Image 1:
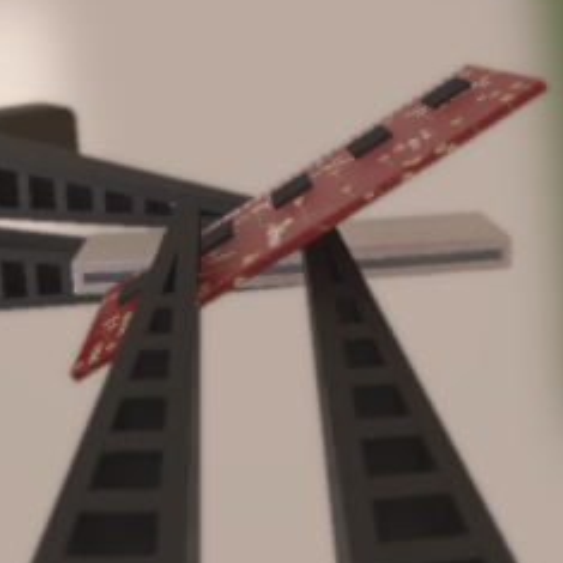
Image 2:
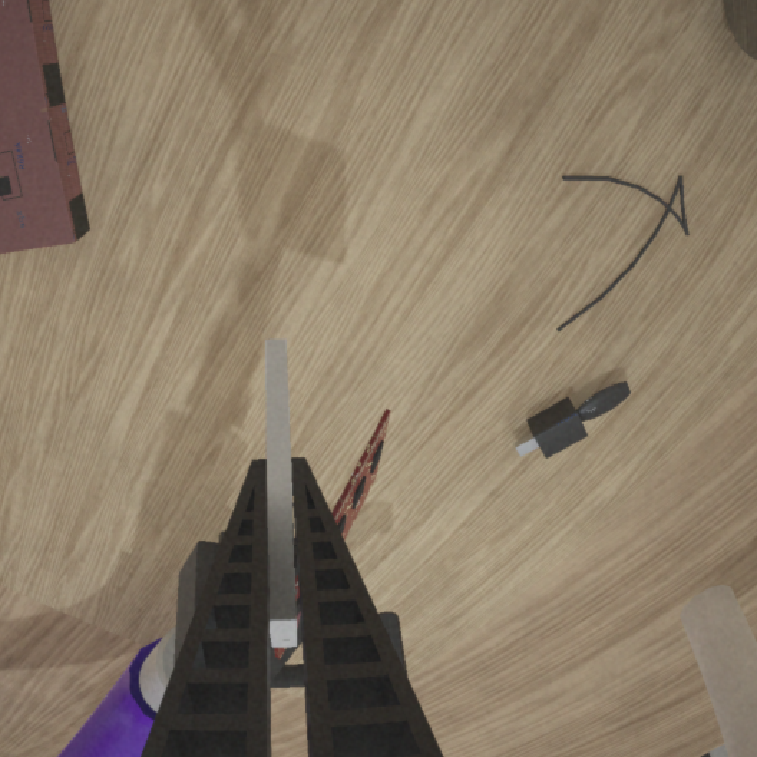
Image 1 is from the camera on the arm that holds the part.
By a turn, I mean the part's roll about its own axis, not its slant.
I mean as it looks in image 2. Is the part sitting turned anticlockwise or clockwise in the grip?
Clockwise
